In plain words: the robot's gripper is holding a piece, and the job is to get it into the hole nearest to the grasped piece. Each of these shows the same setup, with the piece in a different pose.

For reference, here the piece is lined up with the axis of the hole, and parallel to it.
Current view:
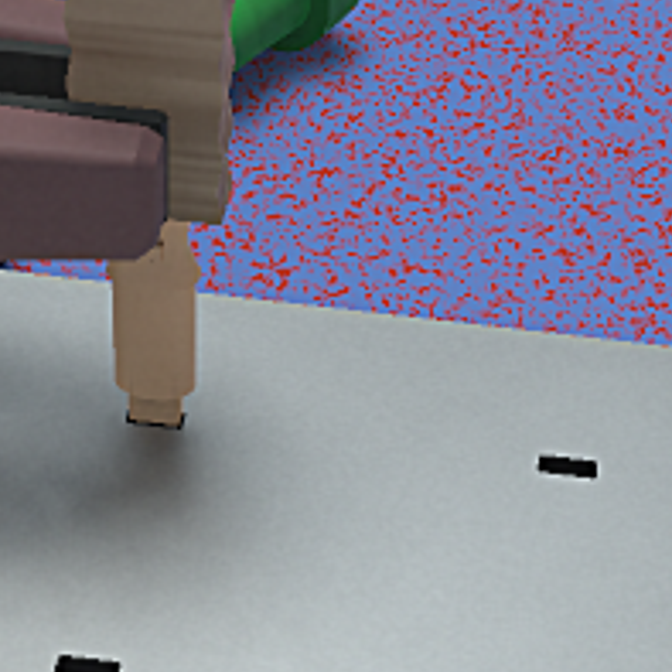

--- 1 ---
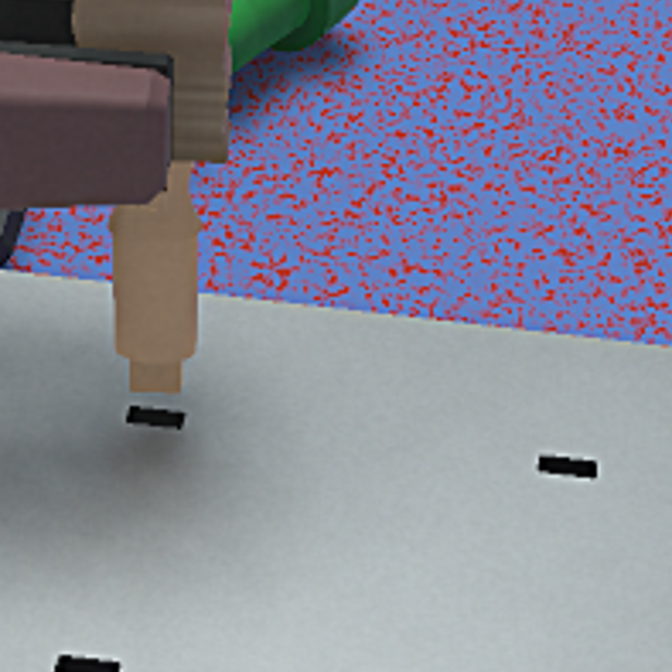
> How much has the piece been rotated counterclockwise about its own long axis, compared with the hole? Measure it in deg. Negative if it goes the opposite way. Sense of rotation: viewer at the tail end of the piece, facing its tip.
6

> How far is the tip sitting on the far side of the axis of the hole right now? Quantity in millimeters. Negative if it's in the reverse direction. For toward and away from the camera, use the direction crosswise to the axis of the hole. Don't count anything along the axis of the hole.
1.3

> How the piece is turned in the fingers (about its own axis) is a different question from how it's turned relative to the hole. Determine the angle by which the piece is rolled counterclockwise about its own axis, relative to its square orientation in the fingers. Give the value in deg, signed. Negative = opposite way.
1

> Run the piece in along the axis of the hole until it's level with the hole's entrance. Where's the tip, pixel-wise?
[156, 409]

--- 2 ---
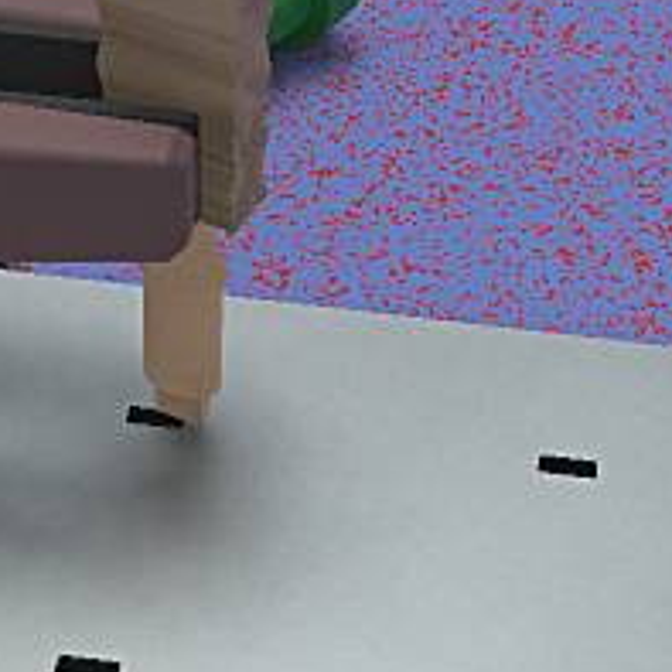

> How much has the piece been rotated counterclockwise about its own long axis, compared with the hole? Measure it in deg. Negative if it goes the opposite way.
-19

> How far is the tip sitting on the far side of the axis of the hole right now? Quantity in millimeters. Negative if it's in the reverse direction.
-0.6

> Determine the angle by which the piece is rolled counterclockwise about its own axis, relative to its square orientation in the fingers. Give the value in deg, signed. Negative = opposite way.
-19

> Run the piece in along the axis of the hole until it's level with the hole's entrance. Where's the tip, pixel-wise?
[182, 421]

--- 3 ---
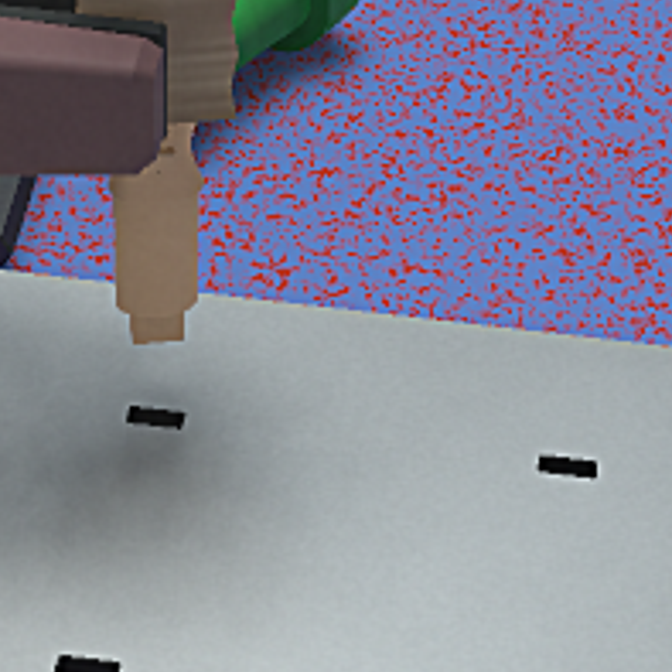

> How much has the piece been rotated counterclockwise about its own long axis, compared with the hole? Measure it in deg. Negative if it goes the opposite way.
19

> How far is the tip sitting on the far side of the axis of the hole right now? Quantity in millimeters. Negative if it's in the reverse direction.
4.3

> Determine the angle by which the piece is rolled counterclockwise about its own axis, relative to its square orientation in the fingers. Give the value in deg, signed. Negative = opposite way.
19

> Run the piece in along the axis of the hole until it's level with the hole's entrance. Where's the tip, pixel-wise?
[157, 391]

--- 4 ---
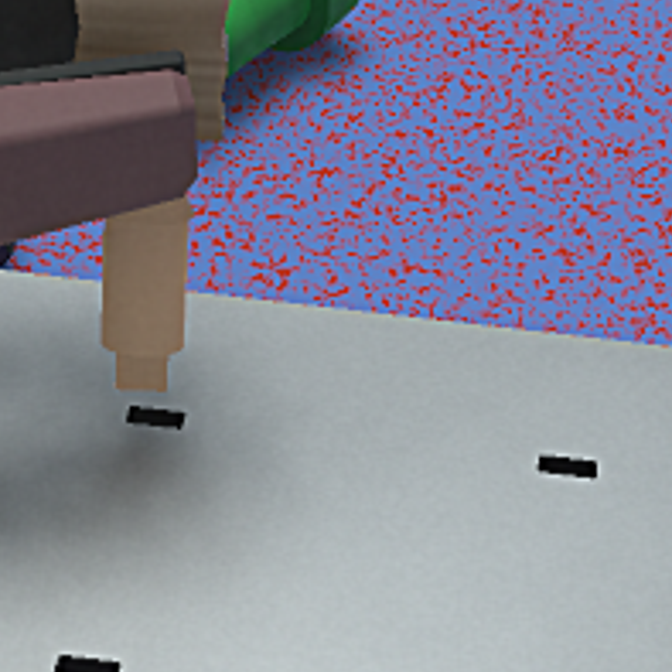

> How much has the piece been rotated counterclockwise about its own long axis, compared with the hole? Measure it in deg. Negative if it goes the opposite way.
8

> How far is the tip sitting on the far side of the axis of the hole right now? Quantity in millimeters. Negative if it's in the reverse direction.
0.1

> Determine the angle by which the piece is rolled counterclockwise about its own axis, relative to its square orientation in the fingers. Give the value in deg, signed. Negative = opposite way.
-13

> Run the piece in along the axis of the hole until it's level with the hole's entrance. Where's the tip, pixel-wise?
[141, 416]

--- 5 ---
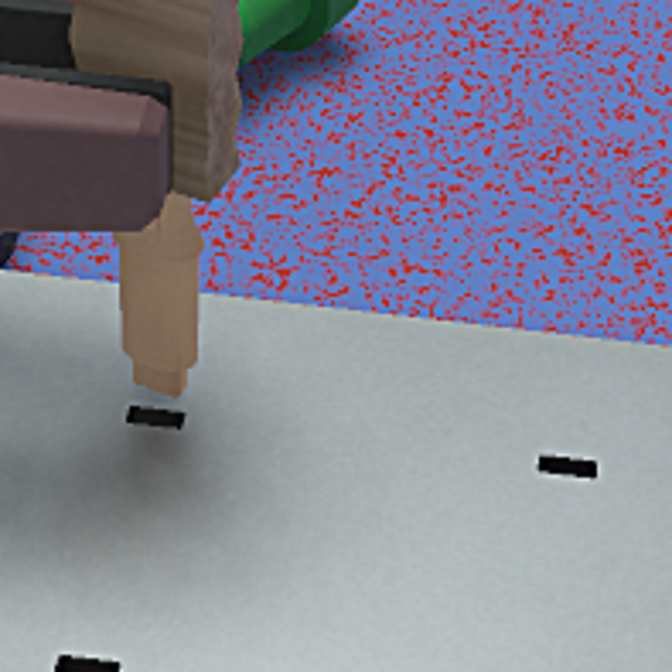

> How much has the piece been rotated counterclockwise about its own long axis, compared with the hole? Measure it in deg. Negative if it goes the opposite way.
-17

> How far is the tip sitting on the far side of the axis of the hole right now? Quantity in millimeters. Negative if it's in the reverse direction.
2.6

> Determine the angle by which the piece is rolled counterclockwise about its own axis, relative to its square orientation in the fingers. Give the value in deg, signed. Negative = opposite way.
-17

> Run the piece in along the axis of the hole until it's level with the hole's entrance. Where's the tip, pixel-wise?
[160, 401]
